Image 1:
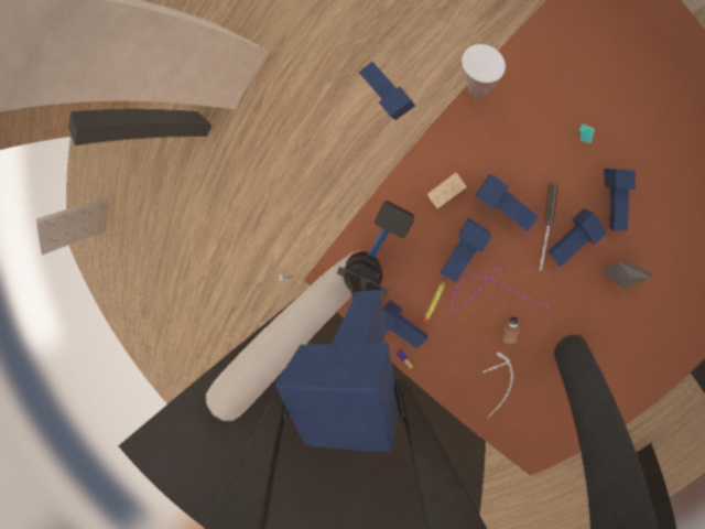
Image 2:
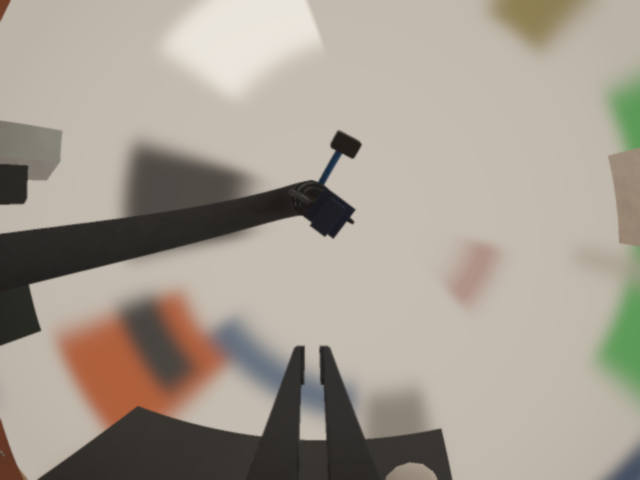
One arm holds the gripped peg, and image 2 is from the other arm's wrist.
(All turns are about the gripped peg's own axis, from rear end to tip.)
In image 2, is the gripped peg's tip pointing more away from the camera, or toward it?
toward
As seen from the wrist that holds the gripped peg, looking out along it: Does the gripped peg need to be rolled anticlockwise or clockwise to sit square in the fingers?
clockwise
